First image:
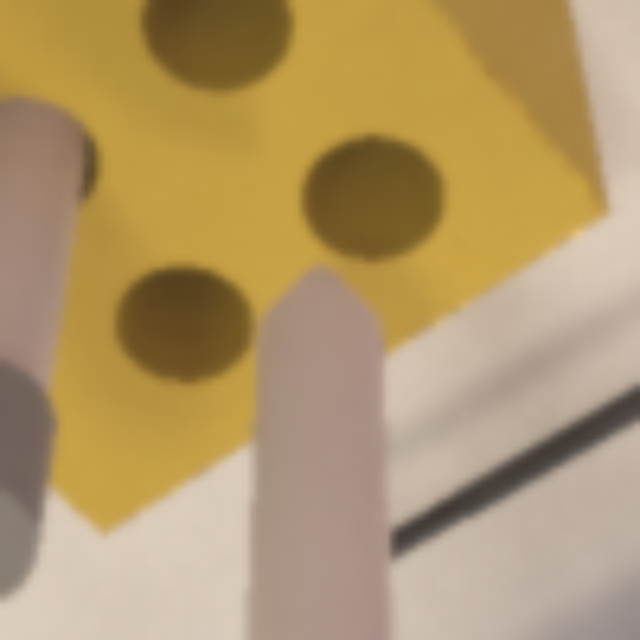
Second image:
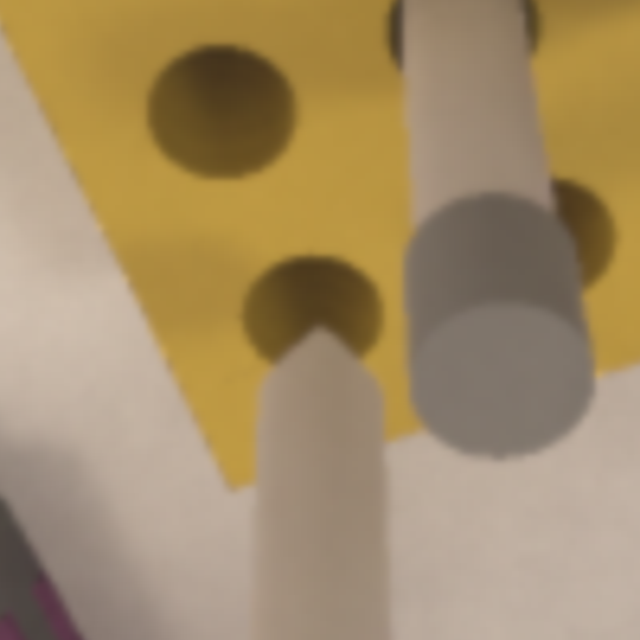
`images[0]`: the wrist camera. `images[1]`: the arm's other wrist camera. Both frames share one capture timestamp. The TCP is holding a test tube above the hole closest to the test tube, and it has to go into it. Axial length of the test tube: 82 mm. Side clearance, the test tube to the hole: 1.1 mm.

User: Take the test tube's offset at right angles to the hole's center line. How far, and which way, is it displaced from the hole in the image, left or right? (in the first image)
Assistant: 4.0 mm left

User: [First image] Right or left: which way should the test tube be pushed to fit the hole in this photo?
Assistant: It should be pushed to the right.

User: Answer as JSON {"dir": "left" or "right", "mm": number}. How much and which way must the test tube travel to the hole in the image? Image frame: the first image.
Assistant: {"dir": "right", "mm": 4.0}
